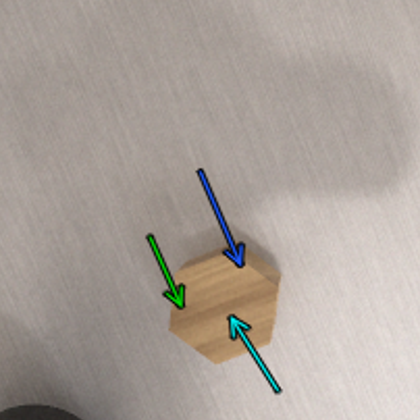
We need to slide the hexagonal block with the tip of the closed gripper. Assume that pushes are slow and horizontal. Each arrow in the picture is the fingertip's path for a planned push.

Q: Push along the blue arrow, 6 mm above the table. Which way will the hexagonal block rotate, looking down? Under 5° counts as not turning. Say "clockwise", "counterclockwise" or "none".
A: clockwise
